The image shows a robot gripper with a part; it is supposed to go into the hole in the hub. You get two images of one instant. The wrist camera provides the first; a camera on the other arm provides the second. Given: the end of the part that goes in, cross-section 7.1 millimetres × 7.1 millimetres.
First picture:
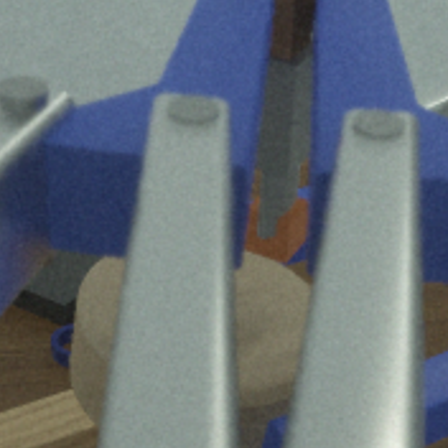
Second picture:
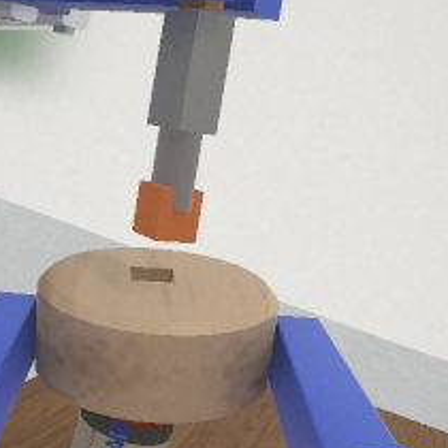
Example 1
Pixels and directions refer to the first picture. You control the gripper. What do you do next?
Swing the part's tail end 8° right, pivoting on its leading end. Twist it 27° clockwise, as seen from its tail end. Move the part 8.7 mm left and 8.8 mm to the near side. Then push it straight in.
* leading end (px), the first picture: (275, 246)
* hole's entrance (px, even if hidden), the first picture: (200, 315)
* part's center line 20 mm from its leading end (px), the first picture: (283, 136)
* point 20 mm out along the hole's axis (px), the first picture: (222, 211)
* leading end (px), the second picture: (163, 237)
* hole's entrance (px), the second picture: (152, 274)
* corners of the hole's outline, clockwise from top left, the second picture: (130, 266), (173, 269), (175, 282), (130, 279)
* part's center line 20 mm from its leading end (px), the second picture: (184, 105)
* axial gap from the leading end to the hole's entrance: 9.9 mm
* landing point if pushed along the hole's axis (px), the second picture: (158, 299)
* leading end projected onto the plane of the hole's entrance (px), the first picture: (262, 294)
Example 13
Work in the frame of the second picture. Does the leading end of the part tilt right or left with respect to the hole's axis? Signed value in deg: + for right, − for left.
-4
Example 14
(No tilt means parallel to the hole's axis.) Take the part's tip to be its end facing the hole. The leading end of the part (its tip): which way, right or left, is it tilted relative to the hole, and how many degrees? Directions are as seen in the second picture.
Left, 4°
